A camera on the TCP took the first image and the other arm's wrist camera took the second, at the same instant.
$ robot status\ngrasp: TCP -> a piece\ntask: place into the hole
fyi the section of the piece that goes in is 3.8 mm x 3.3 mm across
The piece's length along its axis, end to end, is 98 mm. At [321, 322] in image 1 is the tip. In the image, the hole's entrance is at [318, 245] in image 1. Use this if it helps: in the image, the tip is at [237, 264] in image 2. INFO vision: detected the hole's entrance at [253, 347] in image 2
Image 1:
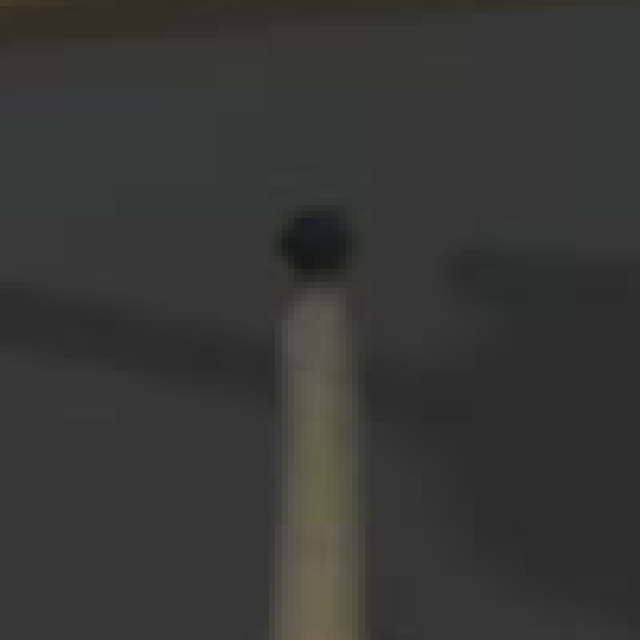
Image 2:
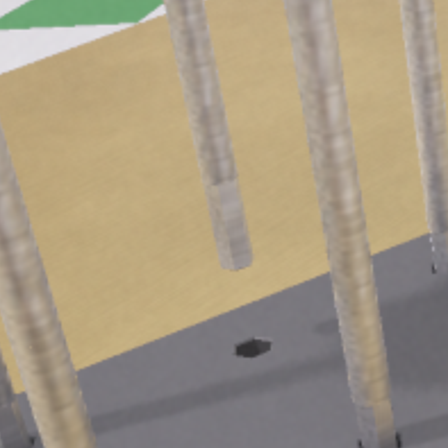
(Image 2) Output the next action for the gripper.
Roll the piece 5 degrees counterclockwise, as seen from its rear end. Then guide it straight in.
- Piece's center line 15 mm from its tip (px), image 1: [320, 452]
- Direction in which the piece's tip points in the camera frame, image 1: [0.03, -0.40, 0.92]
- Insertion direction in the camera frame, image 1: [0.04, -0.41, 0.91]
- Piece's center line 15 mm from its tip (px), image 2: [210, 132]
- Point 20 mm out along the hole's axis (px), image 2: [218, 182]
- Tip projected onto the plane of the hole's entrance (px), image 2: [255, 346]
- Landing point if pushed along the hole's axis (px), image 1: [323, 244]
